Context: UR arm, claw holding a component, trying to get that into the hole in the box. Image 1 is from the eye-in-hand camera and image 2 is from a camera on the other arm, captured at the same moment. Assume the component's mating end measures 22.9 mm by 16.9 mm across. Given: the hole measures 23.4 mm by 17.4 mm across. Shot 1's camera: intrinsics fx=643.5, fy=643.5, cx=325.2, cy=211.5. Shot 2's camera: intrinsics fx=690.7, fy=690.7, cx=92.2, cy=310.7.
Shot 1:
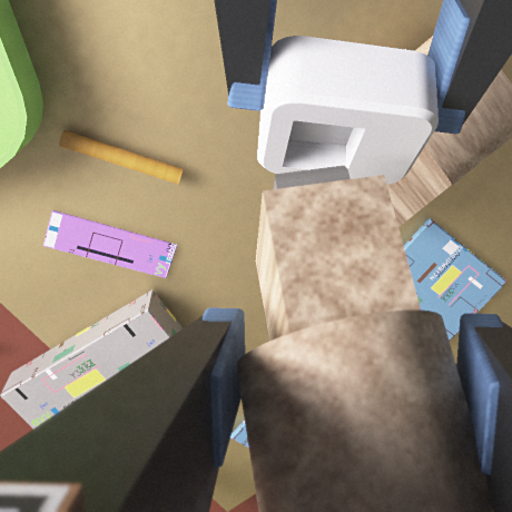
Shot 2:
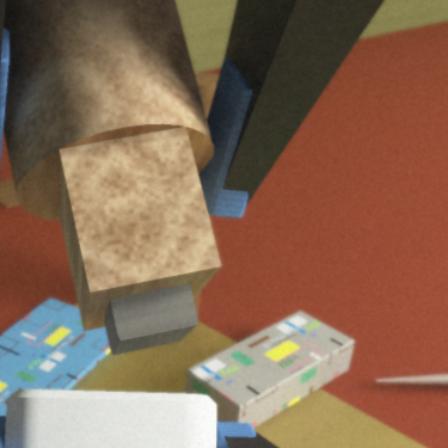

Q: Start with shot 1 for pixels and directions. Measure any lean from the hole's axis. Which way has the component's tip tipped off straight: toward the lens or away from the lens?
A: Toward the lens, by 2°.
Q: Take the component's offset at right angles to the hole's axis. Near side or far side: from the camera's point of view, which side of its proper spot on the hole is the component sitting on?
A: Near side
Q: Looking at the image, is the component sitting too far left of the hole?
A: Yes
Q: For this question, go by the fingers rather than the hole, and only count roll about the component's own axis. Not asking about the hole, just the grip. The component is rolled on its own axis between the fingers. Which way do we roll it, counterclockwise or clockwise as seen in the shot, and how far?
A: Counterclockwise, 8°
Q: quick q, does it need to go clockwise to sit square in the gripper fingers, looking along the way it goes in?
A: no
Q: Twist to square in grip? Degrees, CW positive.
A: -8°
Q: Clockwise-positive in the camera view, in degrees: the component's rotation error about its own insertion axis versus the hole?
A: -2°
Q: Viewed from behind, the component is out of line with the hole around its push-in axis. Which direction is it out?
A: Counterclockwise
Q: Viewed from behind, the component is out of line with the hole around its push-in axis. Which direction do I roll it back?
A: Clockwise
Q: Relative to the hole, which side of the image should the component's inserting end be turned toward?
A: Right
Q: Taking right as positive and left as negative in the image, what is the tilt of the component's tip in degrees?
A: -13°
